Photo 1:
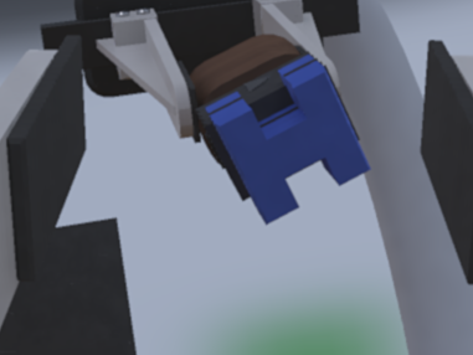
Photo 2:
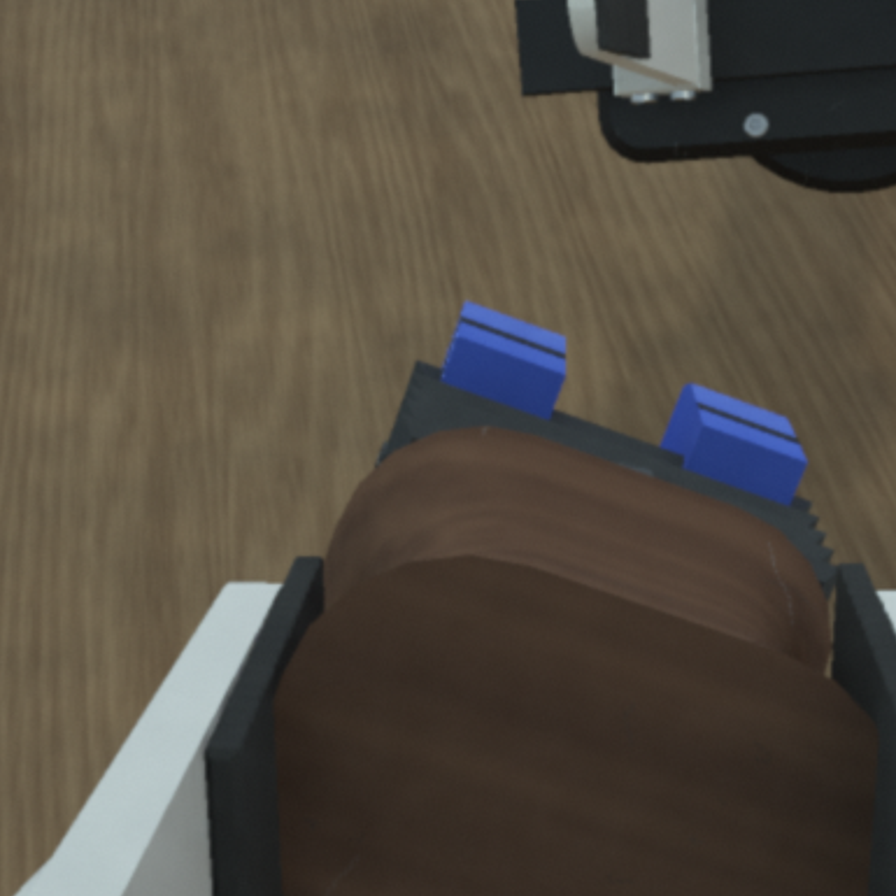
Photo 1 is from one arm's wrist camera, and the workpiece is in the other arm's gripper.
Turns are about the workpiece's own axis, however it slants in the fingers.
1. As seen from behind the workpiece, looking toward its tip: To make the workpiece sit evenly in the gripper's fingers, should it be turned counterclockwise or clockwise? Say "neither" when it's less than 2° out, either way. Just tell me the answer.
counterclockwise
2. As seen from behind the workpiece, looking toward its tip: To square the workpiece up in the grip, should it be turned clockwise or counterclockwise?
counterclockwise
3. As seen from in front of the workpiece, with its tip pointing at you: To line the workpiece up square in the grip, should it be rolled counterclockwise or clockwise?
clockwise
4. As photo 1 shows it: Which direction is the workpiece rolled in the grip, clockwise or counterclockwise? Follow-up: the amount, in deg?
counterclockwise, 20°
